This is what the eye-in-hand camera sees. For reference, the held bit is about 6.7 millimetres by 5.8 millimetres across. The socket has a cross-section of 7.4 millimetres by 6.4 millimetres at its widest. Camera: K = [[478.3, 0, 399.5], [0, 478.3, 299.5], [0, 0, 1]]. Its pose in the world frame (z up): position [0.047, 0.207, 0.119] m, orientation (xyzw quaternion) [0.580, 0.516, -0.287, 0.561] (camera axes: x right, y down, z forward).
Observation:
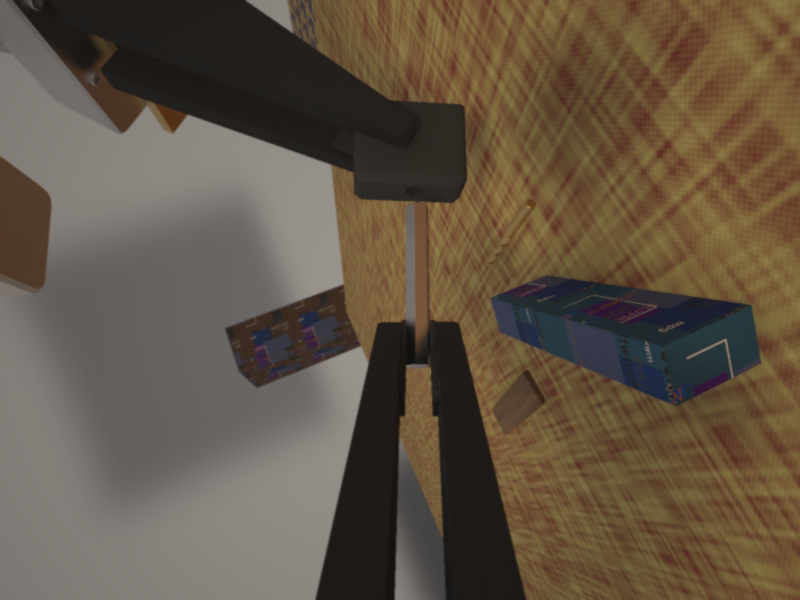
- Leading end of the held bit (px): [417, 206]
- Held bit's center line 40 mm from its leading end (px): [418, 345]
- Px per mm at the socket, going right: 3.1
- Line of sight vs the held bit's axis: 65°
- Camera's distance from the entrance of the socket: 16.0 cm
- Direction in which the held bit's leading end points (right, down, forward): [0.00, -0.97, 0.25]
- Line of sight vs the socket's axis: 63°
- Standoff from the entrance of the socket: 13.2 mm
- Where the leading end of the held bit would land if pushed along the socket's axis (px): [416, 164]
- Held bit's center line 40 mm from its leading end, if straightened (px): [418, 345]
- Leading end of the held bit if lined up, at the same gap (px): [415, 229]

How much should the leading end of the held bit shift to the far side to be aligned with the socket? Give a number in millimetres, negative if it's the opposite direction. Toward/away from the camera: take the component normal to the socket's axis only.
16.7

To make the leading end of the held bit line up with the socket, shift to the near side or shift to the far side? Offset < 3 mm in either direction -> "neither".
Far side

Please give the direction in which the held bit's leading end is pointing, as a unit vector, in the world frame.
[-0.83, -0.39, -0.40]

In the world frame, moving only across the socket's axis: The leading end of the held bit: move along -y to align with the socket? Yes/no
Yes

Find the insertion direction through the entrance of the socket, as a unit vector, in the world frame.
[-0.83, -0.39, -0.40]

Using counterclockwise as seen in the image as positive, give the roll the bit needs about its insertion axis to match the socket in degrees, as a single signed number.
-19

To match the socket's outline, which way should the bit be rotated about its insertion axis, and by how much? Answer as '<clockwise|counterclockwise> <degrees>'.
clockwise 19

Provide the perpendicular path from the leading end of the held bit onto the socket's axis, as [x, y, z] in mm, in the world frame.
[7.8, -14.7, -1.9]
